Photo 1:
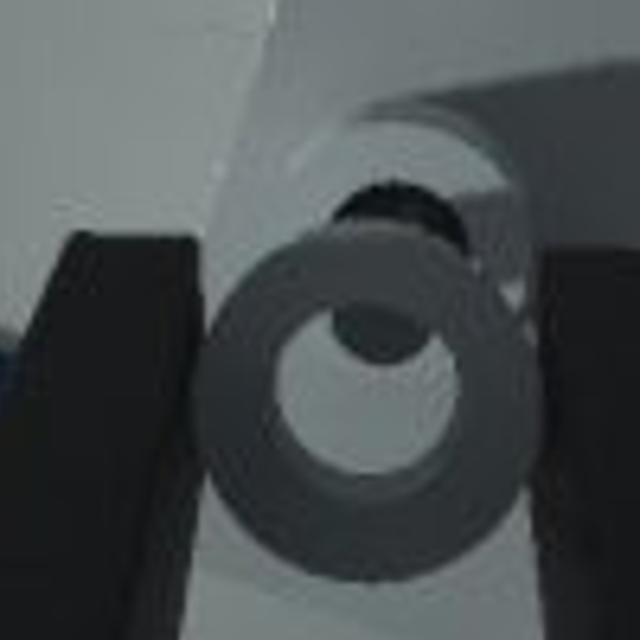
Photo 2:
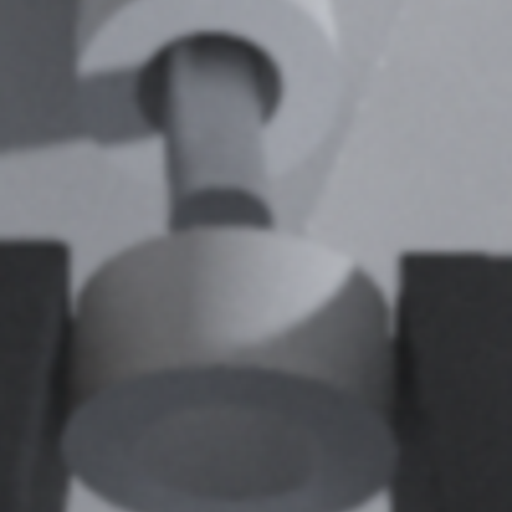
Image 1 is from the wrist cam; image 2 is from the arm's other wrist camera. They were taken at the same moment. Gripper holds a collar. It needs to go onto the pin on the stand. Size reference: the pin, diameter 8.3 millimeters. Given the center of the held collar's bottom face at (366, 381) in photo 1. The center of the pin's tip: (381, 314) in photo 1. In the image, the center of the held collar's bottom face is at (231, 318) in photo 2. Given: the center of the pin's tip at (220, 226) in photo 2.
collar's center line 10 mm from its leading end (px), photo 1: (366, 401)
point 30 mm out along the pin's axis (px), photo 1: (346, 464)
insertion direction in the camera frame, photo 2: [-0.01, -0.55, 0.84]
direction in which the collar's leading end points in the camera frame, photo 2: [0.06, -0.71, 0.70]
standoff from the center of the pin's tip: 11.3 mm
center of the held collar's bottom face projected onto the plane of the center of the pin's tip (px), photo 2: (223, 212)
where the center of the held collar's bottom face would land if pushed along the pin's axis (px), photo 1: (378, 331)
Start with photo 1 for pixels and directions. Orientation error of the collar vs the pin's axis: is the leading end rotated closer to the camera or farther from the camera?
farther
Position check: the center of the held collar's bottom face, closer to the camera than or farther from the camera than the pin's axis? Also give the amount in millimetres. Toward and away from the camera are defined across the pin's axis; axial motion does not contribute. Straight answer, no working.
1.4 mm farther
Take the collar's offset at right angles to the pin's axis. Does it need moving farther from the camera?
No.
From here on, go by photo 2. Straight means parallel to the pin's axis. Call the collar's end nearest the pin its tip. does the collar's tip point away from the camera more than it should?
no
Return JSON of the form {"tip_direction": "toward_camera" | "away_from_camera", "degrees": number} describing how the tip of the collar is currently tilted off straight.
{"tip_direction": "toward_camera", "degrees": 12.1}
